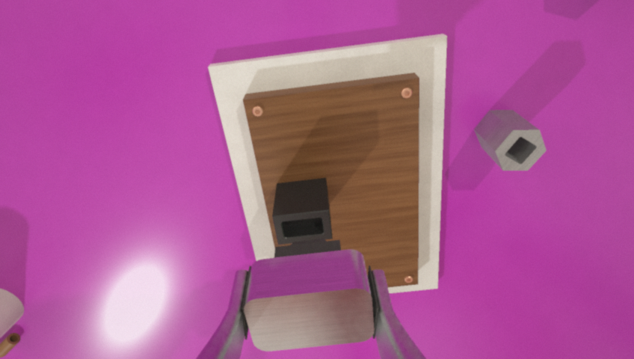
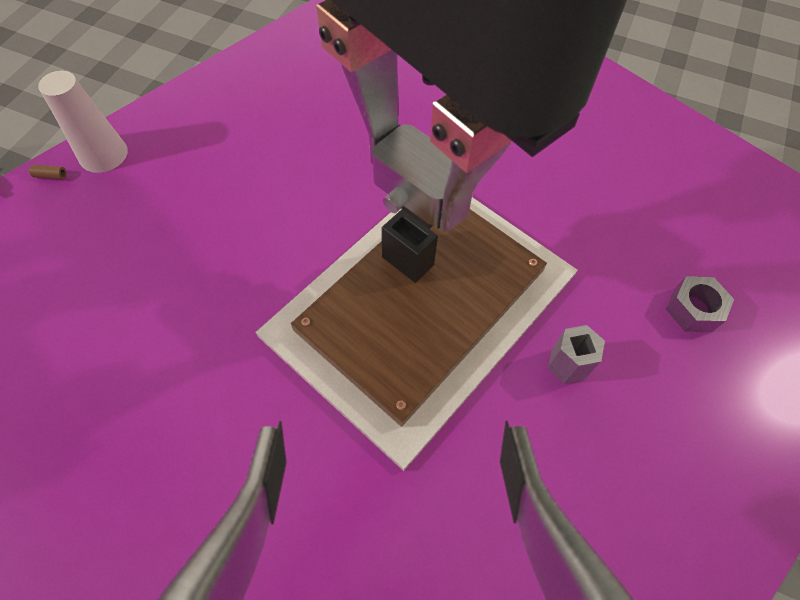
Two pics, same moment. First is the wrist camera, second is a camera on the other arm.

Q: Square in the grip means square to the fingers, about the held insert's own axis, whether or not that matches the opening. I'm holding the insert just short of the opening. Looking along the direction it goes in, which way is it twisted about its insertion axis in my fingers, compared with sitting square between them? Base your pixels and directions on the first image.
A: Counterclockwise
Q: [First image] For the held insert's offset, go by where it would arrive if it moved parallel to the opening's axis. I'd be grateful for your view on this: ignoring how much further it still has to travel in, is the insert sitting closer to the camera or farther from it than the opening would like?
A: closer
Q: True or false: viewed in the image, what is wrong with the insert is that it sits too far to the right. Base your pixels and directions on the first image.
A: True
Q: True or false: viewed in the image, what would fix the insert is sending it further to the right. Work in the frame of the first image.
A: False
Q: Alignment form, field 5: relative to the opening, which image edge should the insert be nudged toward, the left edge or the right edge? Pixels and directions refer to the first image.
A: Left edge
